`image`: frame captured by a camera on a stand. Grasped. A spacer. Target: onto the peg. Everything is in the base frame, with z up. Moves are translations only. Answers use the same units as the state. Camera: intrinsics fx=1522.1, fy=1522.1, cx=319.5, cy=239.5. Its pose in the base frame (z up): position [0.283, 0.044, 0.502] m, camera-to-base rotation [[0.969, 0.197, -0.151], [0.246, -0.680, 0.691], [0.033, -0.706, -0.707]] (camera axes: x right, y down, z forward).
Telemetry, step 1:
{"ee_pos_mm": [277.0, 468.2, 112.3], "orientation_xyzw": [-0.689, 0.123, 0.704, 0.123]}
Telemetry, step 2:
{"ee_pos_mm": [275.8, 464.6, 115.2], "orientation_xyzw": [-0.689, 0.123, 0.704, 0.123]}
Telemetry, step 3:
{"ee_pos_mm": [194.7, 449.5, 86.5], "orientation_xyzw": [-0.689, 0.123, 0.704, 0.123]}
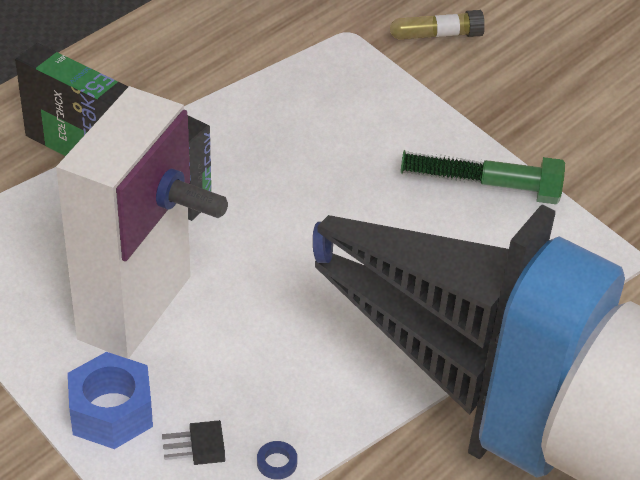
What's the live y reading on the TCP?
449.5

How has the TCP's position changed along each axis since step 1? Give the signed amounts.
[-82.3, -18.7, -25.8]

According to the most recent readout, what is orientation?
[-0.689, 0.123, 0.704, 0.123]

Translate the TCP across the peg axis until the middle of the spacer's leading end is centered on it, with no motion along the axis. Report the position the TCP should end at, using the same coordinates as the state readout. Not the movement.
[194.7, 449.5, 86.5]
